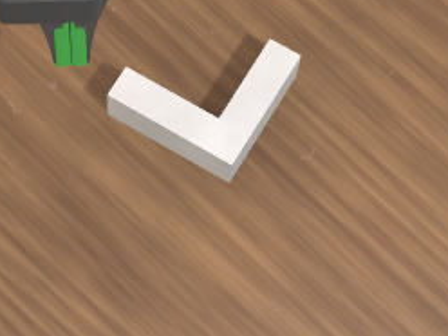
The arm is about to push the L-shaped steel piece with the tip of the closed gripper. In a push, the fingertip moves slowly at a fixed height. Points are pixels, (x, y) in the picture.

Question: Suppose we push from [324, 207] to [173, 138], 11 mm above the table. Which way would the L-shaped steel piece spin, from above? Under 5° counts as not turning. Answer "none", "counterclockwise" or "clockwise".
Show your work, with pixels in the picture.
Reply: In the picture, it goes mostly left.
The center of mass is at [211, 113].
The push's line passes below the center of mass.
Pushing left, below the center of mass, turns it clockwise.
Answer: clockwise
